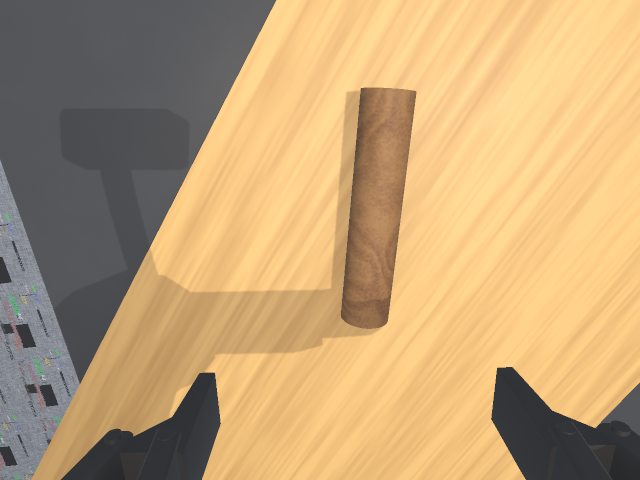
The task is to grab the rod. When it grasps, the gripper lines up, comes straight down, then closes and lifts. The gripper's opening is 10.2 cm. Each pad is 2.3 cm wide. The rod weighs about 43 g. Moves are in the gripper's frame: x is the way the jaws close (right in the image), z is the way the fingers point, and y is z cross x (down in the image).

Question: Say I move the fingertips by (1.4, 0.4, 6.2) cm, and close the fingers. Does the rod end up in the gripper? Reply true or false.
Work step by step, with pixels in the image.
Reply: Open fingertips: (274, 327) and (472, 323)
Their height above the table: 3.8 cm
Way in: clear.
Between the pads: nothing. They close 1.0 cm short of it.
Answer: false

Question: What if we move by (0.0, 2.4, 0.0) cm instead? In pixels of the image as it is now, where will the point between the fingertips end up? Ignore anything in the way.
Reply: (355, 449)

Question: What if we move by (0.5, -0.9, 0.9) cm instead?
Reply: (365, 359)
